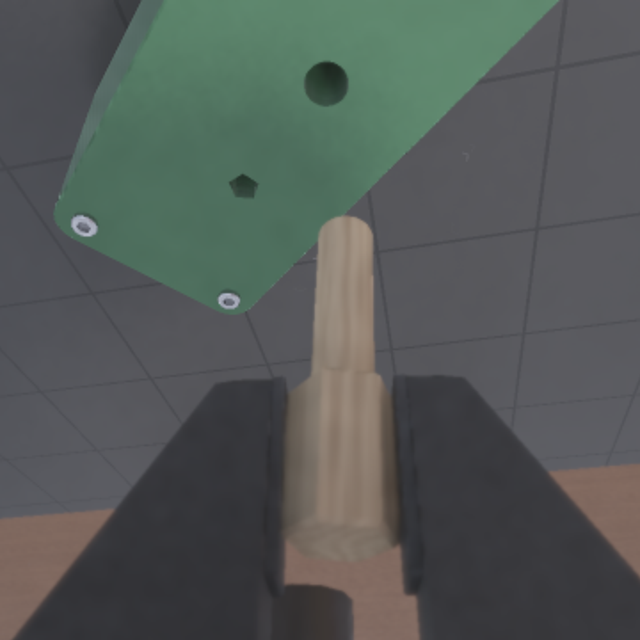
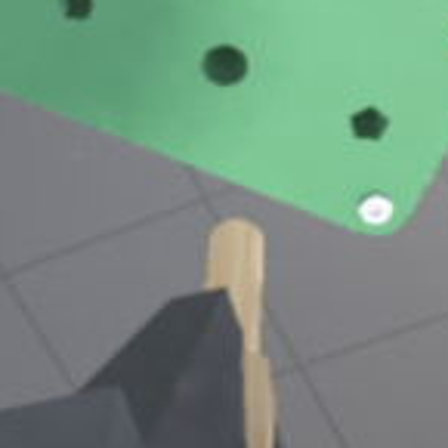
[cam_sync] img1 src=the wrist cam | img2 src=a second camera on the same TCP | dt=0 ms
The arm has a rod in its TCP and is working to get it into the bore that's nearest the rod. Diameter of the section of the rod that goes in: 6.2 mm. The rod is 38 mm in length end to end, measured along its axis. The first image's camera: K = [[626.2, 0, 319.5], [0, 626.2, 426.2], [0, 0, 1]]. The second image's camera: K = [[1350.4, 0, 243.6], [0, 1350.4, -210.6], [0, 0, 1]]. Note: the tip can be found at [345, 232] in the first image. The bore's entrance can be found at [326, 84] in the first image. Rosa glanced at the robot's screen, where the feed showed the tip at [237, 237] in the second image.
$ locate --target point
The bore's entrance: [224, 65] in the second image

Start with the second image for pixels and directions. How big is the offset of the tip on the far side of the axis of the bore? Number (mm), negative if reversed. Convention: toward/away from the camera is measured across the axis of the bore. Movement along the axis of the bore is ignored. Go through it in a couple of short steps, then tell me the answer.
The second image: tip at [237, 237], bore at [224, 65]
The first image: tip at [345, 232], bore at [326, 84]
Let g be the gap along the axis, d the offset away from the second image's camera, and s the offset to the right in the second image
s ≈ 2.7 mm
In the second image it looks 19.7 mm out along the axis: 0.52 g + 0.85 d - 0.01 s = 19.7
In the first image it looks 2.1 mm across the axis (right is positive): 0.95 d + 0.31 s = 2.1
Solving: g = 35.8 mm, d = 1.3 mm
=> 1.3
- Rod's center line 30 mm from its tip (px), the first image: [341, 457]
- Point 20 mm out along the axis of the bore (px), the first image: [327, 166]
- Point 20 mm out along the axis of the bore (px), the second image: [219, 148]
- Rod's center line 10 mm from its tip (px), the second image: [233, 293]
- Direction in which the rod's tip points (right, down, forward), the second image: [0.04, -0.31, 0.95]
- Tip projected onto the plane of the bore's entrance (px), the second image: [243, 74]
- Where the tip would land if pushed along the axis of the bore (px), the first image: [340, 69]
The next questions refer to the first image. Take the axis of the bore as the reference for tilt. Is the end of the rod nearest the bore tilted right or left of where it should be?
right
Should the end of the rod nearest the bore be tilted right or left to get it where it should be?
left
